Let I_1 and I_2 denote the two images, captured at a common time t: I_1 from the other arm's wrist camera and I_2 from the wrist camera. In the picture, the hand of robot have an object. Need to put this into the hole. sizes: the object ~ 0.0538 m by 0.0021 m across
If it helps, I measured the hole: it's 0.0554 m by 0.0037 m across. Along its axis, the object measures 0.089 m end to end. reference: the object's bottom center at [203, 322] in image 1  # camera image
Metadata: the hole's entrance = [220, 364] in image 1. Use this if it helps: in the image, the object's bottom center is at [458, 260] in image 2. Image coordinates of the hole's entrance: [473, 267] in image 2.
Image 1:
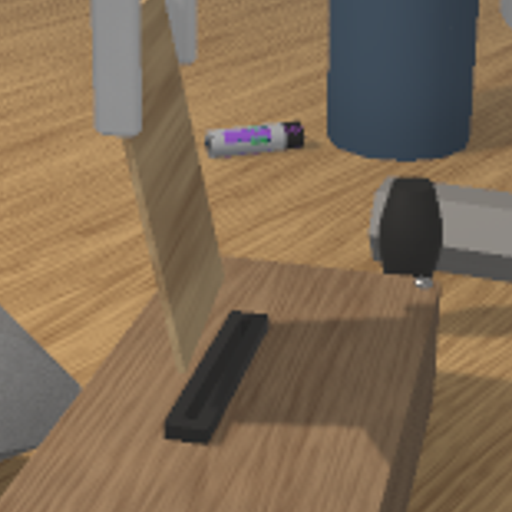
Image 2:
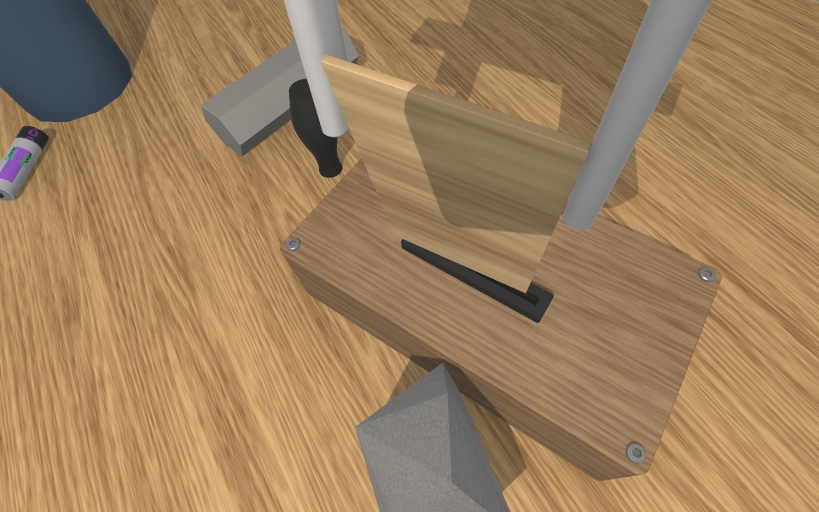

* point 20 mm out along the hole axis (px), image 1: [219, 300]
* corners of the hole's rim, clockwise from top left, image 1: [240, 317], [252, 319], [196, 419], [182, 417]
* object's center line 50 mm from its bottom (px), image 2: [453, 198]
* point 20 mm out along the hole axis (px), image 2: [477, 240]
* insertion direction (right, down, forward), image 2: [0.06, 0.49, 0.87]
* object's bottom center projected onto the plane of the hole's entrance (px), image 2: [458, 273]
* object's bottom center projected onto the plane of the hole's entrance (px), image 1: [203, 355]
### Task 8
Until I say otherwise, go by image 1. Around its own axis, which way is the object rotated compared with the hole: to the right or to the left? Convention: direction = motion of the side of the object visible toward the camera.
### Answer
right
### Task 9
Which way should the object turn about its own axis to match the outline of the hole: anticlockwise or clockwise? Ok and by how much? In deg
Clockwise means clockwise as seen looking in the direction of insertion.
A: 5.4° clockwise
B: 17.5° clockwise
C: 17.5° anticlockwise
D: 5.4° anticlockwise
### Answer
A
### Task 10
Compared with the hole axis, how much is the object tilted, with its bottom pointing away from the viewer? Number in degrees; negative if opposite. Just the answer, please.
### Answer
-0.8
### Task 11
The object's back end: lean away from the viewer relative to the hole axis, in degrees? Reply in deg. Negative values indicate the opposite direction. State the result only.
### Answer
0.8
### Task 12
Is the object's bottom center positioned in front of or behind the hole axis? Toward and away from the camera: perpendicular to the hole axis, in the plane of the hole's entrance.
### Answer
behind
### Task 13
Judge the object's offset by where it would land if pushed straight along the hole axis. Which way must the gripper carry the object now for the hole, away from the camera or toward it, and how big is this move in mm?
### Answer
Toward the camera, 5.3 mm.
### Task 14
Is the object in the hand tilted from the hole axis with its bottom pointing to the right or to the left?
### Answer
right
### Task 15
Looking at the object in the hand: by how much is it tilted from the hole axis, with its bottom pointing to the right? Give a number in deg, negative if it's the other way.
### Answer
10.4
